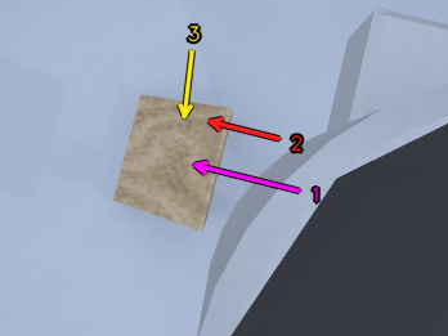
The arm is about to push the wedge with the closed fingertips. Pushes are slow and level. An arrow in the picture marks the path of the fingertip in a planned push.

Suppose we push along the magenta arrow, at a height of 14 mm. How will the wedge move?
It slides along with almost no turn.
